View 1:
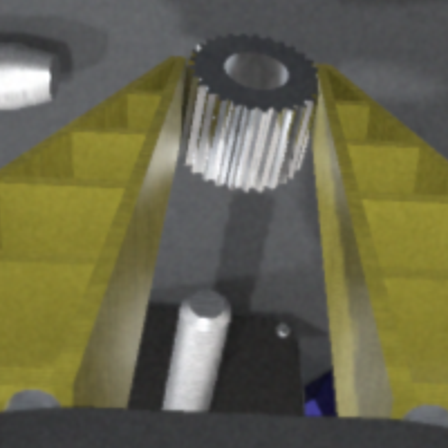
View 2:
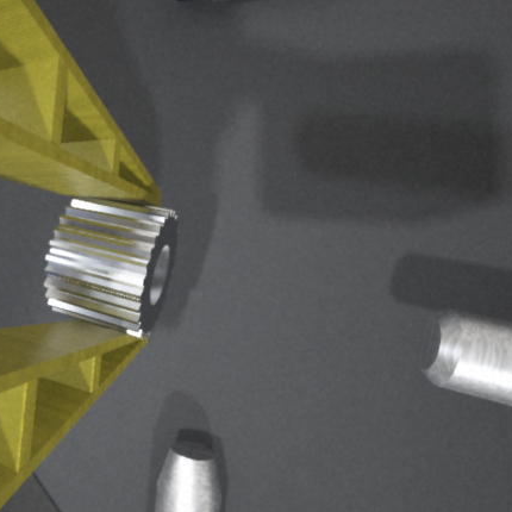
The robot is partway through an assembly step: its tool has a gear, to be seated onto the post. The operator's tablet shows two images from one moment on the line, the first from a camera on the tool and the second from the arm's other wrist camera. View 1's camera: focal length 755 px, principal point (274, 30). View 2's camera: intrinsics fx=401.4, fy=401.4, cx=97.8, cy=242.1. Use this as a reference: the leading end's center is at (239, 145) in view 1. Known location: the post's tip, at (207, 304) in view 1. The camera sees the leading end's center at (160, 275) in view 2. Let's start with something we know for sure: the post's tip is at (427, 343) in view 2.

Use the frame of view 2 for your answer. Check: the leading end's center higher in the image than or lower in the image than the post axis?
Higher

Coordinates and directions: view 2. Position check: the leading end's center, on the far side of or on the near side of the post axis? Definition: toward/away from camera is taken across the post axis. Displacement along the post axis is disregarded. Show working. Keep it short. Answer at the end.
View 2: leading end at (160, 275), post at (427, 343)
View 1: leading end at (239, 145), post at (207, 304)
Let g be the gap along the axis, d the offset away from view 2's camera, and s the offset downward in view 2
s ≈ -0.9 mm
In view 2 it looks 48.2 mm out along the axis: 0.94 g + 0.33 d = 48.2
In view 1 it looks 35.5 mm out along the axis: 0.63 g + 0.76 d - 0.12 s = 35.5
Solving: g = 49.3 mm, d = 5.7 mm
Answer: Far side
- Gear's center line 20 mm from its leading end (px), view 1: (255, 76)
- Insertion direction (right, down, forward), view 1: [-0.18, 0.85, 0.50]
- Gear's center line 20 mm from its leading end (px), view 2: (82, 255)
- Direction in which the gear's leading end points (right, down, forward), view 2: [0.91, 0.21, -0.36]
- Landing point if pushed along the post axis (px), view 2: (416, 335)
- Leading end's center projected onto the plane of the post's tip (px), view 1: (210, 287)
